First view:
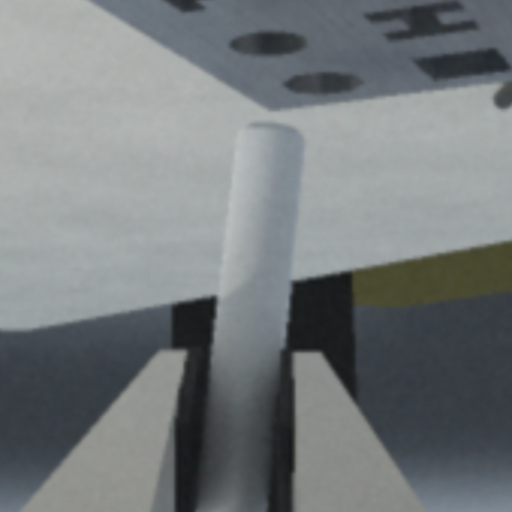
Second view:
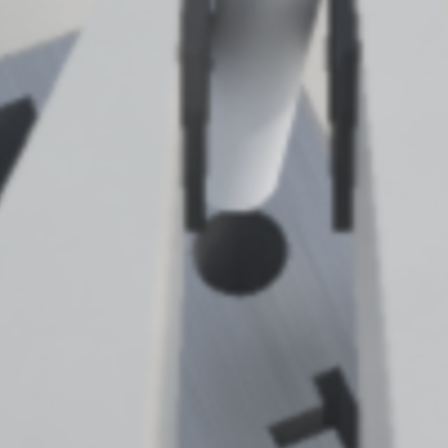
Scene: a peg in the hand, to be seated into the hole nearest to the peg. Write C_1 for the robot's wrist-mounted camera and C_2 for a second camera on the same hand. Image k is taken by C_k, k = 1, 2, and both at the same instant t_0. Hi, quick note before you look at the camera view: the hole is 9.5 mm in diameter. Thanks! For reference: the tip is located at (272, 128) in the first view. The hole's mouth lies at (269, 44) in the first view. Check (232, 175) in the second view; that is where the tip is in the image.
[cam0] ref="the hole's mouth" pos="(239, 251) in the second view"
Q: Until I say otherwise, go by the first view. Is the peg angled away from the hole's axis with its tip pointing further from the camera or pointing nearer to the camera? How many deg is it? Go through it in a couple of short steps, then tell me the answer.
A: If it were straight, the peg would be seen about 76° from end-on
It's seen about 76° from end-on
Its back end leans 76 - 76 = 0°
Answer: 0°
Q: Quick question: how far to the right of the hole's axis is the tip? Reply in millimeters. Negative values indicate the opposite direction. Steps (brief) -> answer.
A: Tip at (272, 128), hole at (269, 44)
Gap along the axis ≈ 9.3 mm
Pushed straight in, it lands at (270, 54)
Its miss has a component of 1.4 px to the right
Scale that way ≈ 8.33 px/mm
Offset = 1.4 / 8.33 = 0.2 mm
Answer: 0.2
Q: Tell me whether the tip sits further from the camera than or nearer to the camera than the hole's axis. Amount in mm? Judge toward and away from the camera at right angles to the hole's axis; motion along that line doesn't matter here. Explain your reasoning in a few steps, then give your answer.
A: The first view: tip at (272, 128), hole at (269, 44)
The second view: tip at (232, 175), hole at (239, 251)
Let g be the gap along the axis, d the offset away from the first view's camera, and s the offset to the right in the first view
s ≈ 0.2 mm
In the first view it looks 10.1 mm out along the axis: 0.95 g + 0.3 d = 10.1
In the second view it looks 7.3 mm out along the axis: 0.36 g + 0.93 d + 0.13 s = 7.3
Solving: g = 9.3 mm, d = 4.2 mm
Answer: 4.2 mm further
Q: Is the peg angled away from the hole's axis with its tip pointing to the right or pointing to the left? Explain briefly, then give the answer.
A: Tip at (272, 128)
30 mm back along its center line: (244, 378)
If it were straight, that would be at (279, 380)
The difference has a component of 34.2 px to the left
At about 8.65 px/mm, that's 34.2 / 8.65 = 4.0 mm
Its back end leans asin(4.0 / 30) = 8° that way, so its tip points to the right
Answer: Right
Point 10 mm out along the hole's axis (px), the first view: (271, 126)
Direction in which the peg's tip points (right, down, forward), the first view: [0.11, -0.97, 0.20]
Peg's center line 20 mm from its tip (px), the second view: (251, 82)
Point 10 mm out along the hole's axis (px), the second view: (234, 213)
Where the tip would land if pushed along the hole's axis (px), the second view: (238, 211)
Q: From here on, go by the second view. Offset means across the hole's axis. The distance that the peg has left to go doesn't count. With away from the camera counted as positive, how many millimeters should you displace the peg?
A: -4.2 mm
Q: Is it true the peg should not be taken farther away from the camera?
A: Yes
